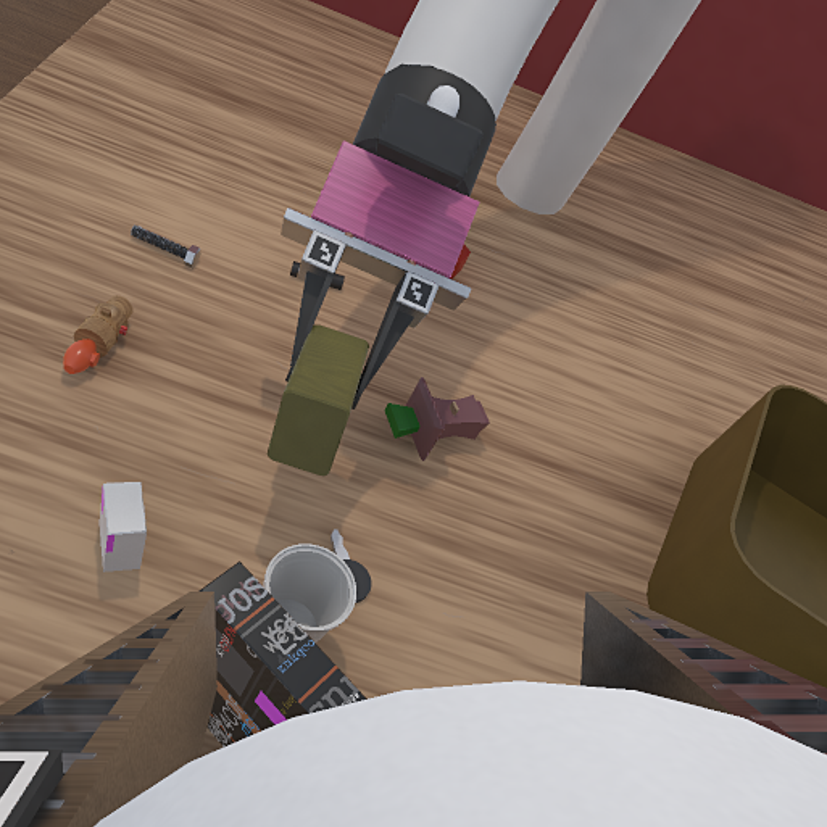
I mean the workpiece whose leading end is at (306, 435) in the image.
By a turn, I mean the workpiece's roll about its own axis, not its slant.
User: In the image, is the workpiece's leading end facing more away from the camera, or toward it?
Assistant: toward
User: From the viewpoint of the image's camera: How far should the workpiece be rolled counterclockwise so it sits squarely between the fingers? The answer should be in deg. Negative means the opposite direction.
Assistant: -6
